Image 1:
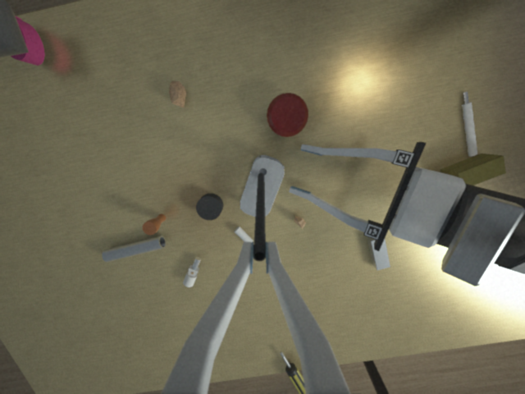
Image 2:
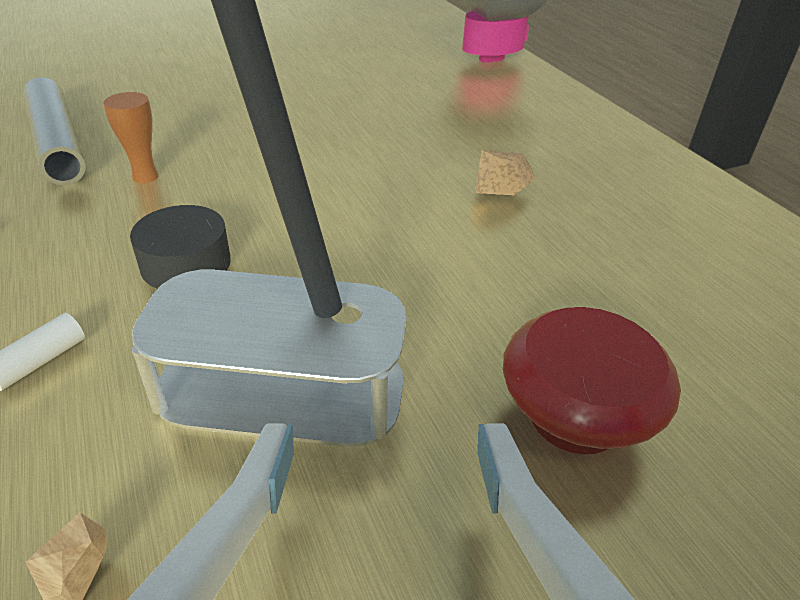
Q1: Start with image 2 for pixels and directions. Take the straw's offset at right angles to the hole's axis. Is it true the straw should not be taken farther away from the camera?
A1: Yes
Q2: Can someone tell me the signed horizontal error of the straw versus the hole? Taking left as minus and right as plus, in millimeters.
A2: -5.8 mm
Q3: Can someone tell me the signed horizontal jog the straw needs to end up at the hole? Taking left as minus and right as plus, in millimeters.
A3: +5.8 mm
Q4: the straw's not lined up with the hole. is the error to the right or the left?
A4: to the left
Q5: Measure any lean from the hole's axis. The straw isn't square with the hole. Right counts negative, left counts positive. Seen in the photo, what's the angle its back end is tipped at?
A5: 10°
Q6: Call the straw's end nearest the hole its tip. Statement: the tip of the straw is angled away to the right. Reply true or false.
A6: true
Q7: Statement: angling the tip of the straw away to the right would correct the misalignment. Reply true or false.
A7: false
